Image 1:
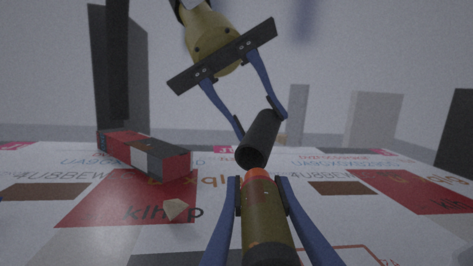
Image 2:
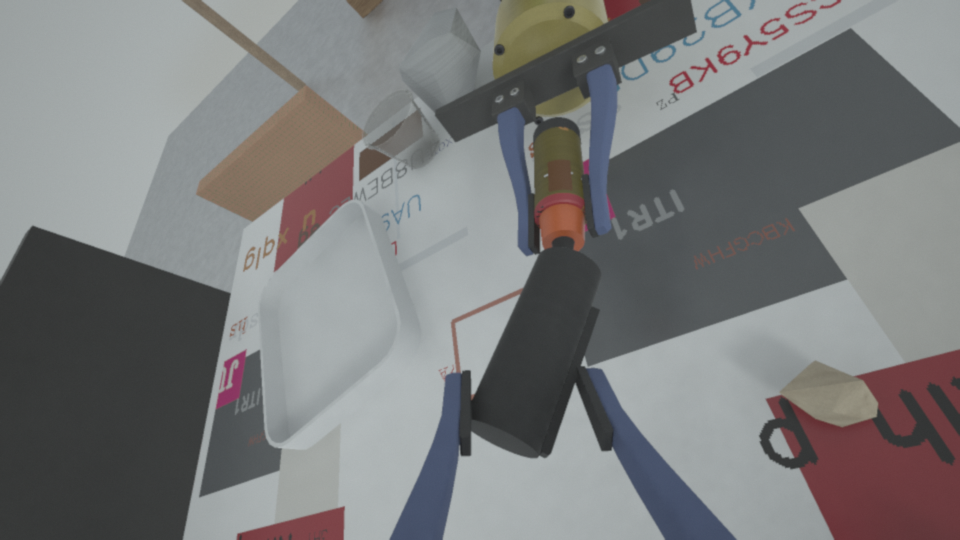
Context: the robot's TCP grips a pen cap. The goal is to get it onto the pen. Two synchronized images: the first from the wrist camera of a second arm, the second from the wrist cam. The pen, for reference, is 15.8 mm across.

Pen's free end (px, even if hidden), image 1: (255, 171)
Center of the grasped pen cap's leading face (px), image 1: (250, 158)
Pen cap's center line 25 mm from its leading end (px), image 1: (259, 138)
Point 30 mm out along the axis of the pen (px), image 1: (252, 149)
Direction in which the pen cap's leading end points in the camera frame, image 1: [-0.33, 0.47, -0.82]
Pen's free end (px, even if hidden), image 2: (564, 260)
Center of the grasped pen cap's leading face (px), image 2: (568, 268)
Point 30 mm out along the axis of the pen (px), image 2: (569, 342)
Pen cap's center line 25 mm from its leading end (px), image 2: (541, 335)
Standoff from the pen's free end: 7.2 mm
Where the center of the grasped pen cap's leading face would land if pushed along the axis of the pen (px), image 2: (567, 250)
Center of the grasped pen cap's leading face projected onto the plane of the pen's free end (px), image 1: (250, 164)
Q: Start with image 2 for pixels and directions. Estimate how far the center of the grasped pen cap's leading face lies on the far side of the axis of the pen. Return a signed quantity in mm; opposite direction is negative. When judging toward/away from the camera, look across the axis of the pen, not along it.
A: -5.4
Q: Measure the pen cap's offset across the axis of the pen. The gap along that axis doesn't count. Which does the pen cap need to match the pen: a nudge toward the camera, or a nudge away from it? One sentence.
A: It needs a nudge away from the camera.
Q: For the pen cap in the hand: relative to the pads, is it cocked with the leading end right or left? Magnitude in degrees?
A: 26 deg right
